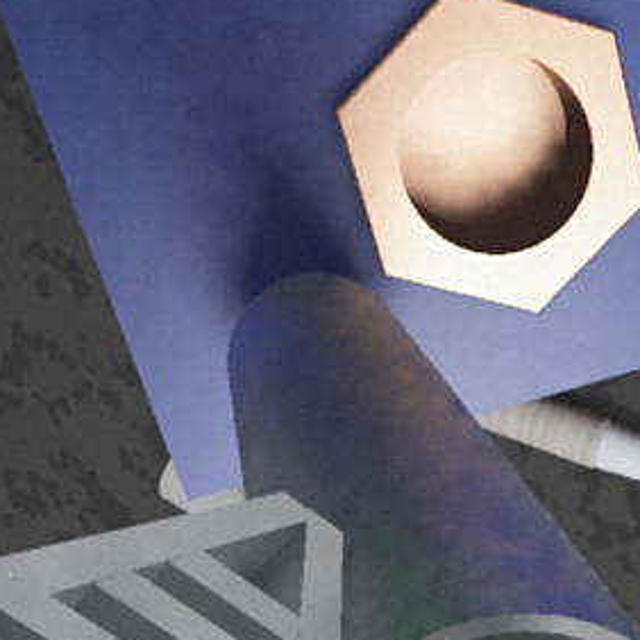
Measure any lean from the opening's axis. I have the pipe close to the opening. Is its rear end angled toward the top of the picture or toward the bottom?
Top
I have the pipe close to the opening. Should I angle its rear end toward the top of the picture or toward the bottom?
Bottom
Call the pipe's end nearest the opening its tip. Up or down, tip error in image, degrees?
Down 3.2°
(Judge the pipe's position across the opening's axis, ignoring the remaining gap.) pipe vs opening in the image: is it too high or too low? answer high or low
low
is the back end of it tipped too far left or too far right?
right
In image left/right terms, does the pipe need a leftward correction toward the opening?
No
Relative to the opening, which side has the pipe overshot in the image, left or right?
Left
